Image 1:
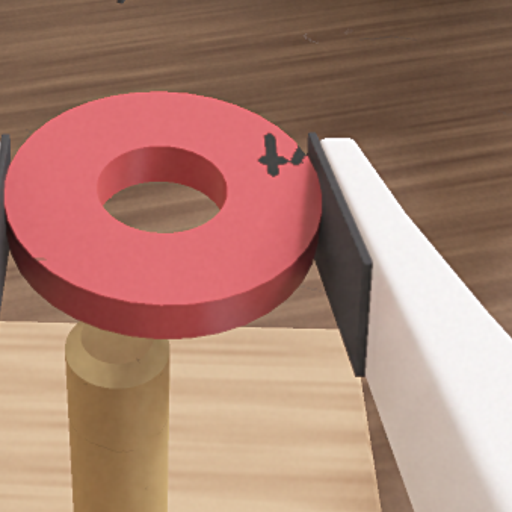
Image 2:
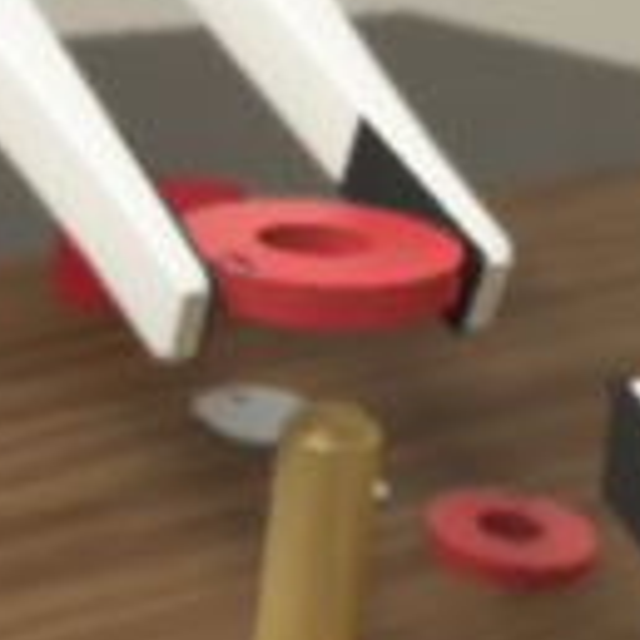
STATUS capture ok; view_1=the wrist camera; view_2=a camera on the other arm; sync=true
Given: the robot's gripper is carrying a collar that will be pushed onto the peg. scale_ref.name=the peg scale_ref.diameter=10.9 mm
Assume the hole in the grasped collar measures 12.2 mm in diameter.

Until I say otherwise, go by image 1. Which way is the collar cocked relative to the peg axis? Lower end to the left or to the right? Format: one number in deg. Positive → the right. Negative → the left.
-1

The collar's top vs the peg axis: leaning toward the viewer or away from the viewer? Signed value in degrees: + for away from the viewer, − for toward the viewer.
-1
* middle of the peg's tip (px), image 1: [117, 336]
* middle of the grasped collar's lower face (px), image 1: [160, 223]
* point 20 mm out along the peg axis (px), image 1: [114, 186]
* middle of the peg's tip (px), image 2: [332, 415]
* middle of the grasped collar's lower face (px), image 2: [310, 281]
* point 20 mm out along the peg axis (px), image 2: [354, 239]
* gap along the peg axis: 15.6 mm
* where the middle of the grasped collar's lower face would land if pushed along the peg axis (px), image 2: [295, 418]
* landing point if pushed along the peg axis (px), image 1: [159, 338]

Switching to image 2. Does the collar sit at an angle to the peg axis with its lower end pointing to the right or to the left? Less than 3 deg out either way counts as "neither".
neither
